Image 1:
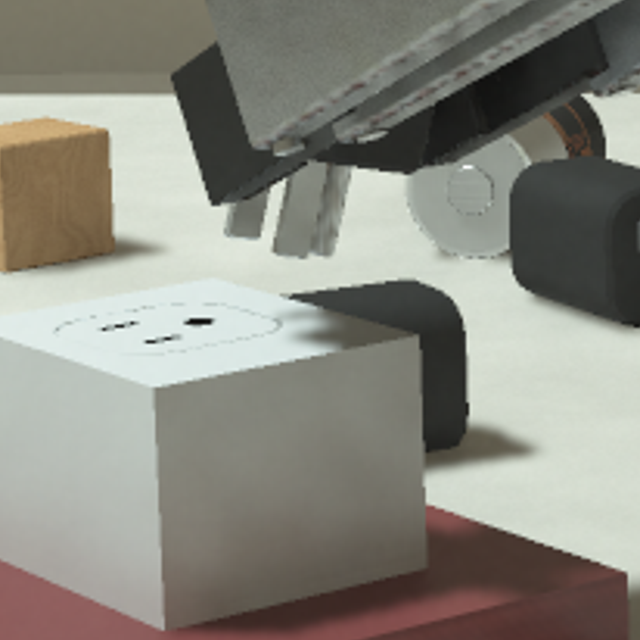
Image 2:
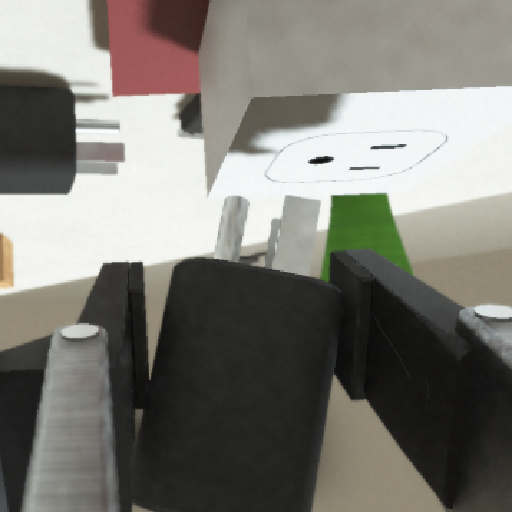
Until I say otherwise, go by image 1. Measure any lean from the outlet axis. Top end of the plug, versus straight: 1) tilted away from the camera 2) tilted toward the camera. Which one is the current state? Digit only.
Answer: 1
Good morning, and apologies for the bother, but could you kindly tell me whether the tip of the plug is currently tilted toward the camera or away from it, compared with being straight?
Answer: Toward
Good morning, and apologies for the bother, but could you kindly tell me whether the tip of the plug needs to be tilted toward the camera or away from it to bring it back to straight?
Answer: Away
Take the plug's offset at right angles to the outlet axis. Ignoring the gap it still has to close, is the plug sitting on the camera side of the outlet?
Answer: No
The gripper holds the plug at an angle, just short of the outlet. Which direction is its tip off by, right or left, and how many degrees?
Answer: Left, 14 degrees
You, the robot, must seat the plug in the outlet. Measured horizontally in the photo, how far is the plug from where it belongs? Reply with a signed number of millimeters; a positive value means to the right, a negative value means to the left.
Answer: +19.7 mm
